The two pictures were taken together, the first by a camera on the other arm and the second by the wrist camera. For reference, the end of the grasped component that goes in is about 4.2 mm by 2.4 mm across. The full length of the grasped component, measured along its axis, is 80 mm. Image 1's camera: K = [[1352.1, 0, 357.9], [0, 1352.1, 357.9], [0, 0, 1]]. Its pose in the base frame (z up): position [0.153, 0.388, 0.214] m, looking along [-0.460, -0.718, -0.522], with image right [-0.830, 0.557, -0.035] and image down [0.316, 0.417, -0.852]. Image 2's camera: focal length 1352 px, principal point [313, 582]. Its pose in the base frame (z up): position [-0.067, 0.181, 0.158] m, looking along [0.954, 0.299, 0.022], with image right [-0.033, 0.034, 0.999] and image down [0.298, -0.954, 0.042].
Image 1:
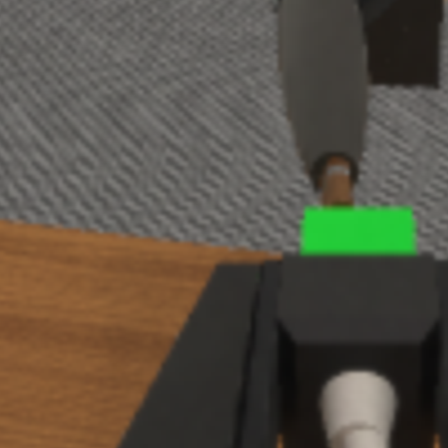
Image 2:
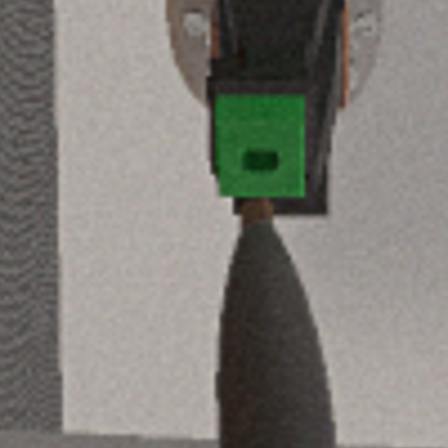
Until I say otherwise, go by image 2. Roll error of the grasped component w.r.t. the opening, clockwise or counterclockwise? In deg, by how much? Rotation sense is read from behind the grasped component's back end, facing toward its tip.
Can't tell exactly from this view: somewhere between 3.0° clockwise and 24.0° counterclockwise. I'd look again from closer, or from another side.

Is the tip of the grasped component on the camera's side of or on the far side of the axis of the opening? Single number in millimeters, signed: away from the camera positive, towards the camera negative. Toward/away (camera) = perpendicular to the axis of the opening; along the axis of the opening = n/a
2

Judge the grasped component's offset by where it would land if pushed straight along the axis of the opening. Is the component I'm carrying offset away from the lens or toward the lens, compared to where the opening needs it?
It's offset away from the lens.

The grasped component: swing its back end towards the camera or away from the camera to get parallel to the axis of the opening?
Towards

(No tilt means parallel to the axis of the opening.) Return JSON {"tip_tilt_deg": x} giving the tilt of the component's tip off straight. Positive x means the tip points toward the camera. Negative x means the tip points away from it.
{"tip_tilt_deg": 3.4}
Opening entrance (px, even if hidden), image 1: [358, 263]
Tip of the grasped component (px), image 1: [338, 217]
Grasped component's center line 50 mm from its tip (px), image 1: [319, 27]
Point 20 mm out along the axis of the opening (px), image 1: [358, 175]
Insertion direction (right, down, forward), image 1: [0.00, 0.54, -0.84]
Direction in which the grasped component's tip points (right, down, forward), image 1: [0.06, 0.59, -0.80]
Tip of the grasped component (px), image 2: [255, 208]
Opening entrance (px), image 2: [260, 161]
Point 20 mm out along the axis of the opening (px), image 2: [257, 223]
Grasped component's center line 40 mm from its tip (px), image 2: [272, 384]
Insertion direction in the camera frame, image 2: [-0.01, -0.63, 0.78]
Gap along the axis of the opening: 11 mm
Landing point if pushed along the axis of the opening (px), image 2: [257, 176]
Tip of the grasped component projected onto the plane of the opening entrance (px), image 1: [337, 267]

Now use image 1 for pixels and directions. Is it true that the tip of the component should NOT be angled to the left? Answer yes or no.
no

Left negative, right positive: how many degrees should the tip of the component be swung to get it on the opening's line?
-3.7°
